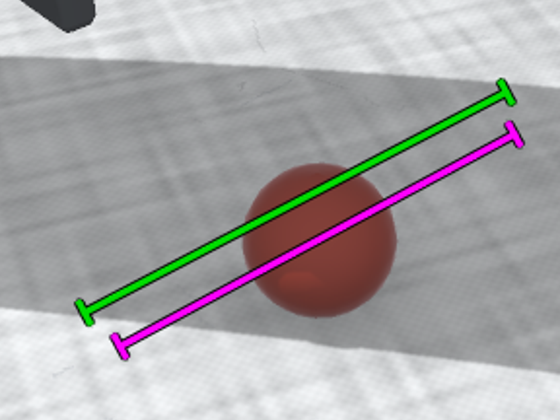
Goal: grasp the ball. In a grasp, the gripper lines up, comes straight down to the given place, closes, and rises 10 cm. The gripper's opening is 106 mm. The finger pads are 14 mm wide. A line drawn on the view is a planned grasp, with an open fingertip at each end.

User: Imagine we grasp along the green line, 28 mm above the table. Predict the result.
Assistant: It slips out of the fingers as they lift.
